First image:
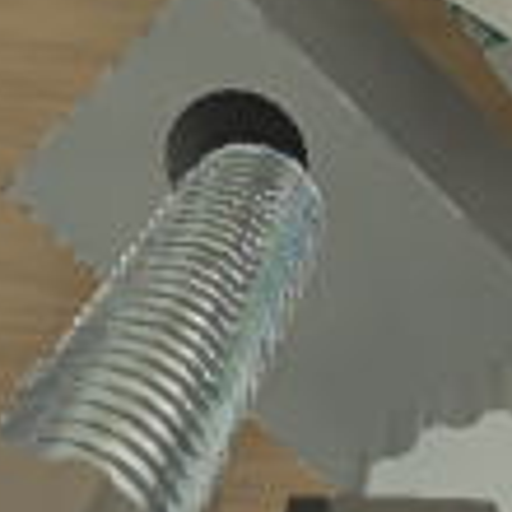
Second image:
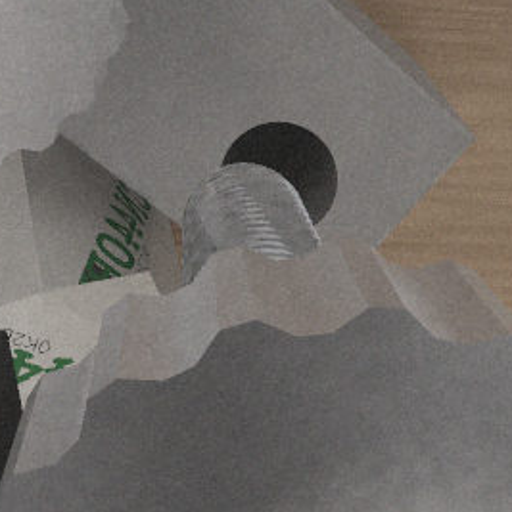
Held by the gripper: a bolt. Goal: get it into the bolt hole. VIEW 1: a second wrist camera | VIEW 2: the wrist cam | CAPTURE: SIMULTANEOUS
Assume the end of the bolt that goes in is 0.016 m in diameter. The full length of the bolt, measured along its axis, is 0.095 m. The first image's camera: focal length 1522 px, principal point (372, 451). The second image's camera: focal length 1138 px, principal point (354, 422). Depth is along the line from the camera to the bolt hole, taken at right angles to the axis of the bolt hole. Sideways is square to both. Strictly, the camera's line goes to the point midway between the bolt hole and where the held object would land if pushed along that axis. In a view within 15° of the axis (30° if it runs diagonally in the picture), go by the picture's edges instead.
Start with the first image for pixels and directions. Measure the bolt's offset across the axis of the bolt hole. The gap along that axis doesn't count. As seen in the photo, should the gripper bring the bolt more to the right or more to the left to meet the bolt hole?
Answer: It should bring it more to the left.
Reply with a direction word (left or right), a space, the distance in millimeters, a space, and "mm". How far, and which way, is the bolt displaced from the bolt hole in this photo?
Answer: right 4.4 mm
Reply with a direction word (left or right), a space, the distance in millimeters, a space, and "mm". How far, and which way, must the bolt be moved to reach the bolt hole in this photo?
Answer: left 4.4 mm
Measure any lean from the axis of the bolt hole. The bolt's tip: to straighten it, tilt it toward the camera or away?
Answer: Away, by 4.7°.
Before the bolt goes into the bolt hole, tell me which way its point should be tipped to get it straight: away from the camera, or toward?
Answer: Away
